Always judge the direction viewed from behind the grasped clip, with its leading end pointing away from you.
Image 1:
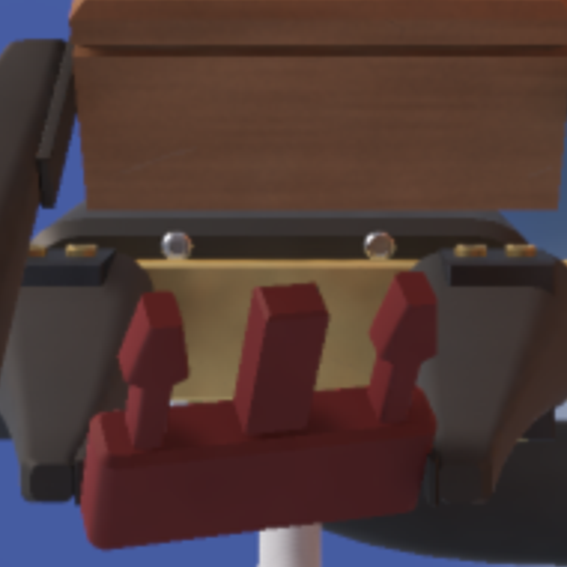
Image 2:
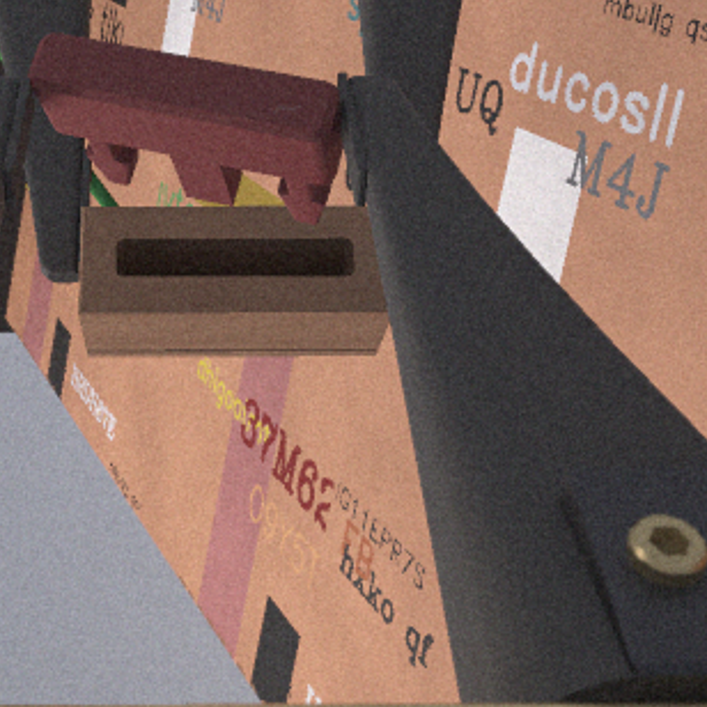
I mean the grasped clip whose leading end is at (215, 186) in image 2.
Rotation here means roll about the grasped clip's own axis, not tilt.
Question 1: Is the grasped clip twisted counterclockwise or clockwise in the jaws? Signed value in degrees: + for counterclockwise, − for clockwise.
-16
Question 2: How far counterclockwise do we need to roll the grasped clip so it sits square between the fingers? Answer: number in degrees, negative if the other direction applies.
16
